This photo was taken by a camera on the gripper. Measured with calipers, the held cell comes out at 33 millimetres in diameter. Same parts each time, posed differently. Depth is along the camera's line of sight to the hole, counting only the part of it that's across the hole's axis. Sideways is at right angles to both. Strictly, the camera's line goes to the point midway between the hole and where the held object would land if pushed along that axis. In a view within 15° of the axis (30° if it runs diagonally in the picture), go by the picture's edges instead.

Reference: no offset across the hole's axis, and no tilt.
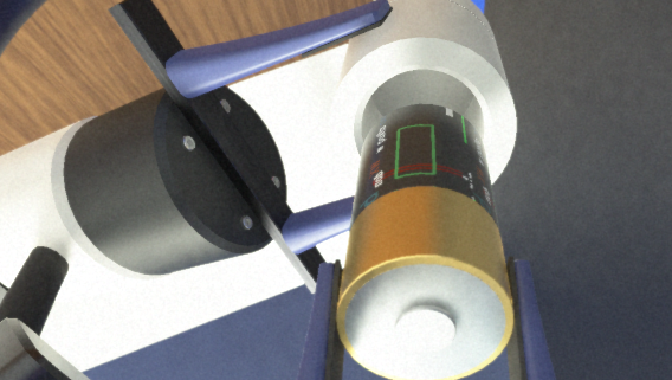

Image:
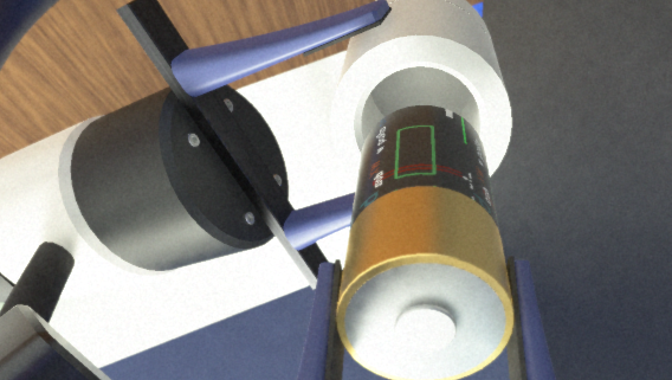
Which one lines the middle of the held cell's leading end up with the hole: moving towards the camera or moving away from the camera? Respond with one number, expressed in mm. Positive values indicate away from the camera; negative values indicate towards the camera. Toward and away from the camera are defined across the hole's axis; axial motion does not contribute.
1
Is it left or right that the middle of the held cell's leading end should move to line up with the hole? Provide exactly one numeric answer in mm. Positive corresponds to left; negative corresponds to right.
1
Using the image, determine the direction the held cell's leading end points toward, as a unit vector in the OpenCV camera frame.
[-0.01, -0.66, 0.75]

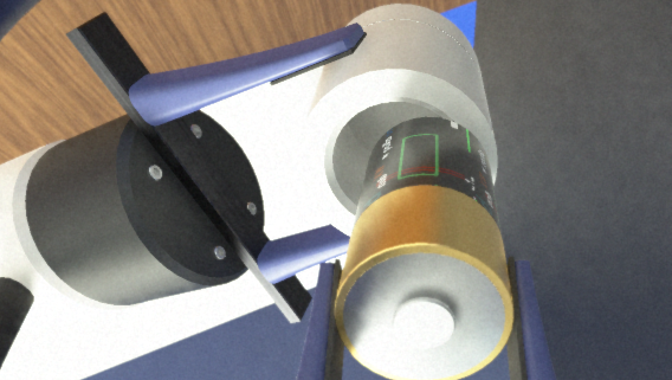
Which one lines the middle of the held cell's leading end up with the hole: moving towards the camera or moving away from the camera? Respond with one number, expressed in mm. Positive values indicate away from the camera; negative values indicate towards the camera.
-1
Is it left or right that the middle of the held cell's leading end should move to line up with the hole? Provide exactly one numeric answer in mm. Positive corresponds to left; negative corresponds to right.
8
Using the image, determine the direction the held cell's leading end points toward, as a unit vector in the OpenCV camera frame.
[0.02, -0.60, 0.80]

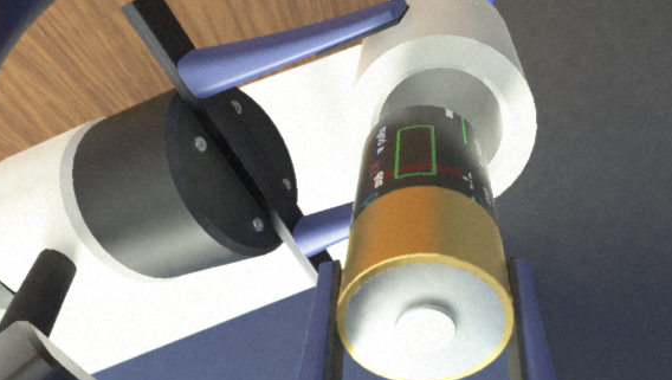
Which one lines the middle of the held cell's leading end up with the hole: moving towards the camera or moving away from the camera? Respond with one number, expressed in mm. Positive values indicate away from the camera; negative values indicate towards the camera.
-2
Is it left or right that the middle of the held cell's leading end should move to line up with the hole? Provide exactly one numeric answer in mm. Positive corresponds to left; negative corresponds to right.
-5
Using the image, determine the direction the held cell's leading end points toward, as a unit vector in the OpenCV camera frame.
[-0.01, -0.66, 0.75]

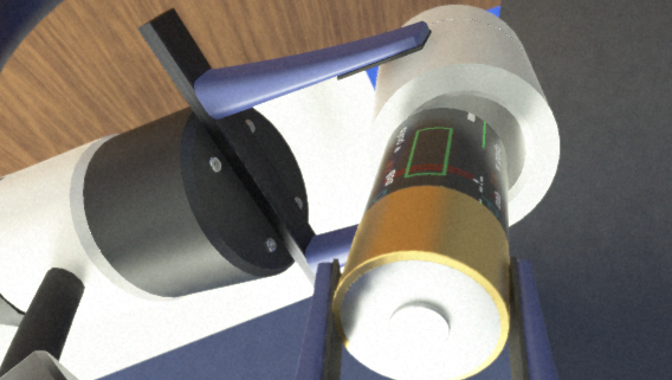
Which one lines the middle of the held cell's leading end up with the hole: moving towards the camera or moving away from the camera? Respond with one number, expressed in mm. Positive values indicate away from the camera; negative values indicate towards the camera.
3
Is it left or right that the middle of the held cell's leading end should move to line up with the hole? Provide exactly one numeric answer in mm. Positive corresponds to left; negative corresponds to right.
-5
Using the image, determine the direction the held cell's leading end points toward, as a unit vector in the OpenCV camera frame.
[0.10, -0.64, 0.76]

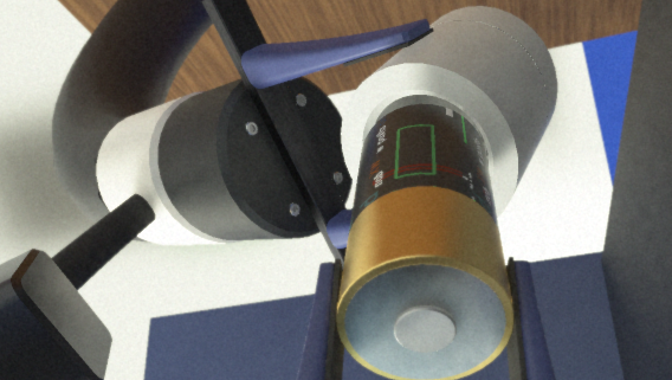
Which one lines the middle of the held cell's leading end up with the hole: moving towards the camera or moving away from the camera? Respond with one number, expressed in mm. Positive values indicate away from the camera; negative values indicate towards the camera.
5
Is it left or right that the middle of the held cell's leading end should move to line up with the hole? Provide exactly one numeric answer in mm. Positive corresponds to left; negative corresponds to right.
0
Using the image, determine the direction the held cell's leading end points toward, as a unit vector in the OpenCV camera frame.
[-0.01, -0.66, 0.75]

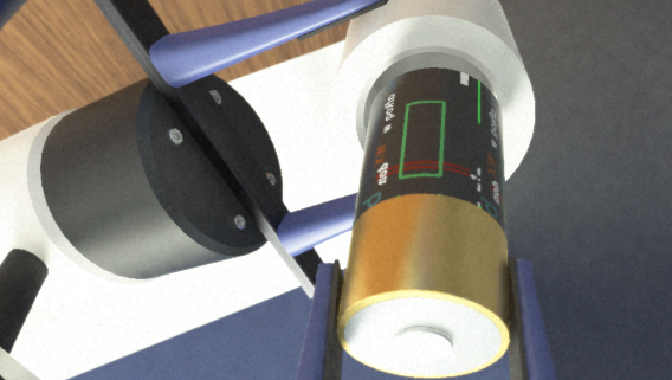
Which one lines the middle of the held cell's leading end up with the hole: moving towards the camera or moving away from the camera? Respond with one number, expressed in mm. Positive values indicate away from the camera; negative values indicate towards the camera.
3
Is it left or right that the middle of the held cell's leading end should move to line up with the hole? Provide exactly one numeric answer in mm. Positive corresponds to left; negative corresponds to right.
1
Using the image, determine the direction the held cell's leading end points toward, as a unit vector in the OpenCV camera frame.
[0.05, -0.83, 0.55]

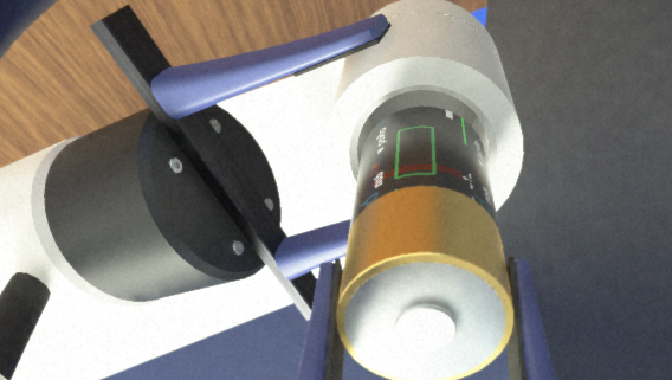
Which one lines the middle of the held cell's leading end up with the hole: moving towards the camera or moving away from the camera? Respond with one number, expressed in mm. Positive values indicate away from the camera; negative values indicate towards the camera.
-1
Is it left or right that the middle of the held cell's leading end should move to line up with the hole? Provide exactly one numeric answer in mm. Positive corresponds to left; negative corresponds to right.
0
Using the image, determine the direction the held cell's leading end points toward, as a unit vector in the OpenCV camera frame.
[-0.01, -0.65, 0.76]
